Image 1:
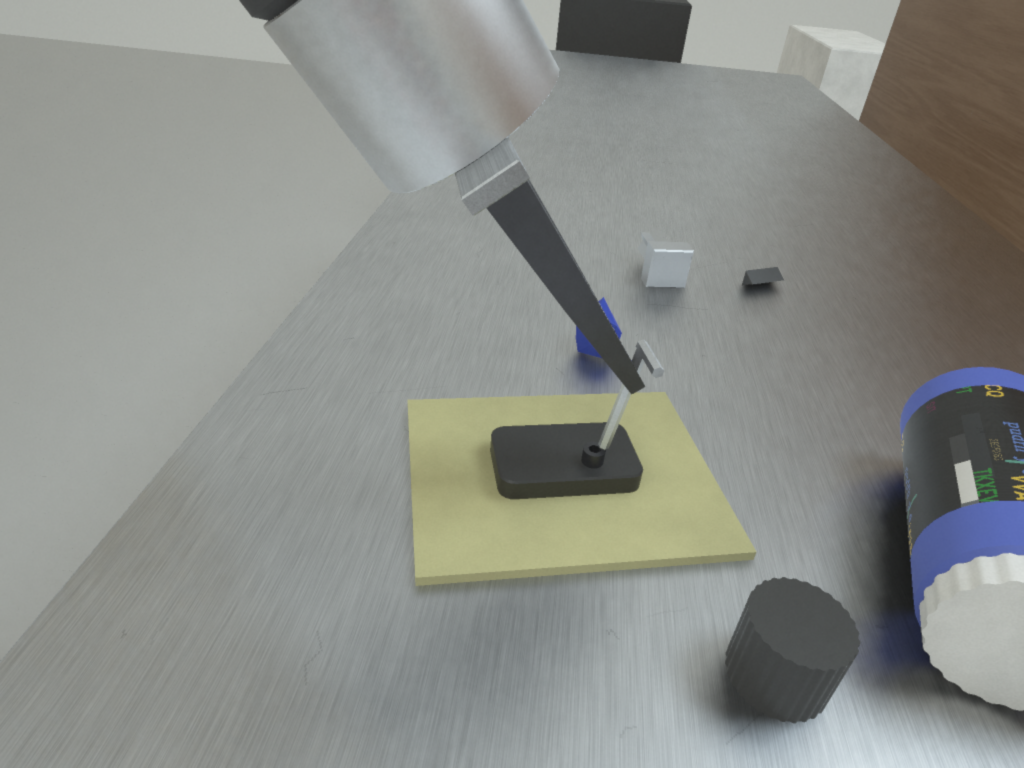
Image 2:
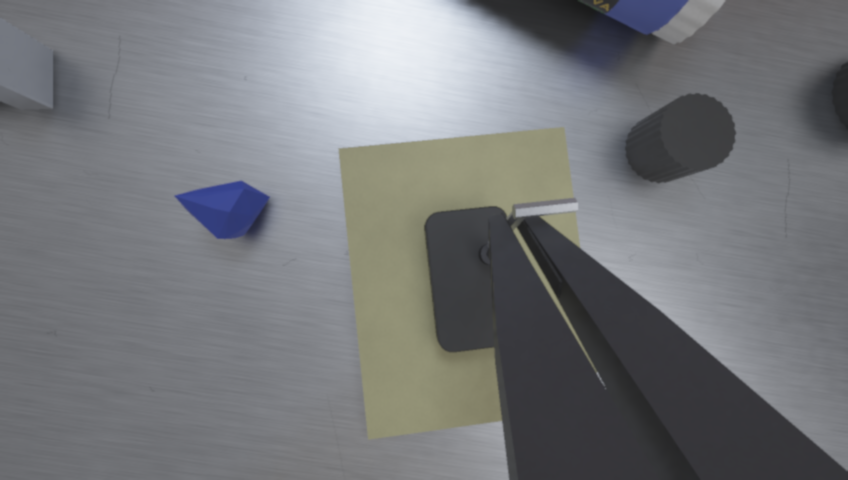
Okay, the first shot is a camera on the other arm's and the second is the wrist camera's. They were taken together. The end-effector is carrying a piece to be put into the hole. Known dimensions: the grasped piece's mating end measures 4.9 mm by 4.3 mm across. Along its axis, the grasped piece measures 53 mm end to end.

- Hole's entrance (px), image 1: (594, 448)
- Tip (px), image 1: (603, 446)
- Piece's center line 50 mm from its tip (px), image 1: (642, 349)
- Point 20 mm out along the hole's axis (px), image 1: (601, 412)
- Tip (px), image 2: (492, 245)
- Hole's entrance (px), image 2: (492, 253)
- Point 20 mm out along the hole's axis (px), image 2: (503, 252)
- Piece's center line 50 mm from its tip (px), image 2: (520, 211)
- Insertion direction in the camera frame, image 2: [-0.06, 0.06, 1.00]
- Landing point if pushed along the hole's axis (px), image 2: (491, 245)
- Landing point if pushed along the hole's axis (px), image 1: (602, 448)

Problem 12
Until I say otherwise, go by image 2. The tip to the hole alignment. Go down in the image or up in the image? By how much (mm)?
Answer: Down, 3.7 mm

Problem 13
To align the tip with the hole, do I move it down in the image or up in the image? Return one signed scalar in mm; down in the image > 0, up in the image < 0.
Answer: 3.7

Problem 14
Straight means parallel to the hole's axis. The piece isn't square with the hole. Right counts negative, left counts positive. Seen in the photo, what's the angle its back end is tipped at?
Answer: 2°

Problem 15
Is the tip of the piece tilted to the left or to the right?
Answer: The tip is tilted to the right.

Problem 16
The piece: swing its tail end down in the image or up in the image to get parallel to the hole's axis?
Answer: Down

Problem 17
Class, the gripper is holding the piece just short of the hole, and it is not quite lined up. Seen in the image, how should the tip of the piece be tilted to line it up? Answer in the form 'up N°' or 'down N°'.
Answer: up 10°

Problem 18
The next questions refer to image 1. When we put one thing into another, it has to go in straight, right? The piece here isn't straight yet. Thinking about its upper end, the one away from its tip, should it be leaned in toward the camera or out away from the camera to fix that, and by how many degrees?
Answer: In toward the camera, 4 degrees.

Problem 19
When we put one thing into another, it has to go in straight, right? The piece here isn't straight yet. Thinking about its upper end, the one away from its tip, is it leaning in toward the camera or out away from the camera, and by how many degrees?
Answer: Out away from the camera, 4 degrees.
